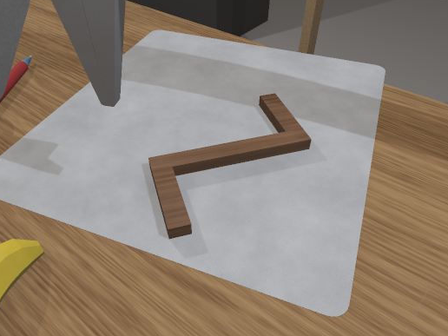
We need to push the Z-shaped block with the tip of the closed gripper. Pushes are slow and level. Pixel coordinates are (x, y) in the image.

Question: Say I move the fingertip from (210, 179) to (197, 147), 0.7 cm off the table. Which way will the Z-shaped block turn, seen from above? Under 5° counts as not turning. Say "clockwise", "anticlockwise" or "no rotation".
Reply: clockwise

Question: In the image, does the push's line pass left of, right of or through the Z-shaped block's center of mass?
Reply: Left of it

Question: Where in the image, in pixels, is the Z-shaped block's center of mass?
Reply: (231, 153)

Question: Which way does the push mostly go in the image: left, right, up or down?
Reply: up
